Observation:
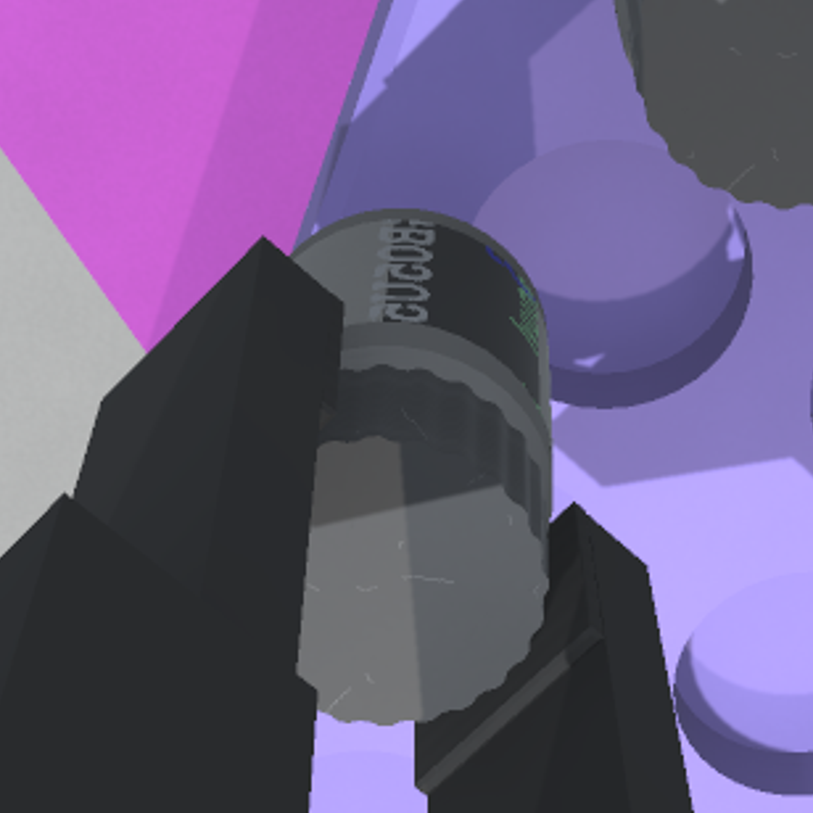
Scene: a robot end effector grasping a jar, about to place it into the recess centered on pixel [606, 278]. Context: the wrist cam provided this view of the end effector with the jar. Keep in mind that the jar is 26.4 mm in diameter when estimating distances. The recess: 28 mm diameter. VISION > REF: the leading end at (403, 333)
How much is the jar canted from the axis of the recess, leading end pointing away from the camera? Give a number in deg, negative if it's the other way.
0.0
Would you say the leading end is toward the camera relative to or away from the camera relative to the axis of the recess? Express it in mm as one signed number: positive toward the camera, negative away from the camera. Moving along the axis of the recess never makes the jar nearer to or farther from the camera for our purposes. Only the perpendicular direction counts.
-1
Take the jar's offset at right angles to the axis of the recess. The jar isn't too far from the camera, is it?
Yes, it is.
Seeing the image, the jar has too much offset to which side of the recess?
The left
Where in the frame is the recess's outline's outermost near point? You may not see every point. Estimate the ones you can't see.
(609, 139)
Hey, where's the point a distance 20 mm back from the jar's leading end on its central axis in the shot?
(394, 433)
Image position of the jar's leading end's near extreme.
(401, 220)
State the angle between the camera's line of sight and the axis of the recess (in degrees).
23.5
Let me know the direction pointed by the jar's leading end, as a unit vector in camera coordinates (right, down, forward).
[-0.02, -0.44, 0.90]
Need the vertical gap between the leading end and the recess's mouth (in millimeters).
10
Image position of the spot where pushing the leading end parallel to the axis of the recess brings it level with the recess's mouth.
(407, 291)
